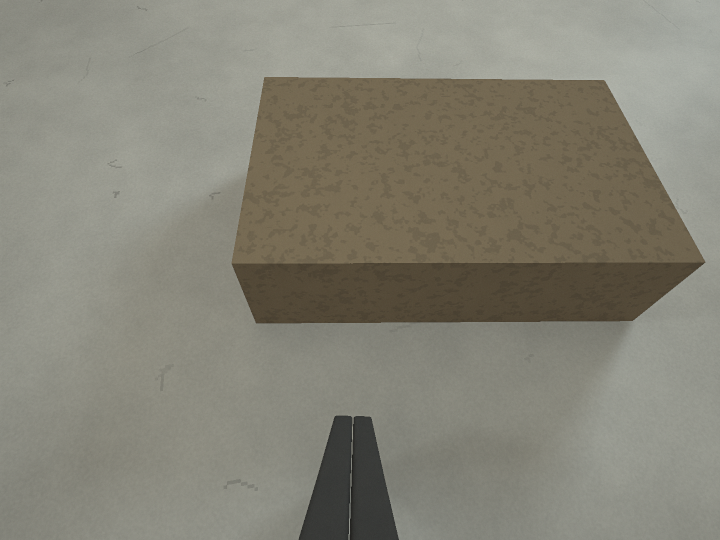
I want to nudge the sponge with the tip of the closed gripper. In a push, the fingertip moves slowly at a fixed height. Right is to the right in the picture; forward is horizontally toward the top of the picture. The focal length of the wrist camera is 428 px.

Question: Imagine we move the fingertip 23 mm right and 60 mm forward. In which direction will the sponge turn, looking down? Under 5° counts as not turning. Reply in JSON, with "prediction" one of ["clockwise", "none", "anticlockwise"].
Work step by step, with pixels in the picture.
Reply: The push goes from (352, 441) to (429, 230).
In the picture, it goes mostly up.
The center of mass is at (441, 194). Projected to the push's height, it's at (437, 206).
The push's line passes through the center of mass.
Pushing up, through the center of mass, slides it with almost no turn.
Answer: {"prediction": "none"}

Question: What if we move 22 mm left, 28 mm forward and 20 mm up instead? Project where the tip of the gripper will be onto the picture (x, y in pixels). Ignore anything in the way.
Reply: (251, 283)

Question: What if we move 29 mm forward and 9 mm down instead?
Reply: (353, 338)
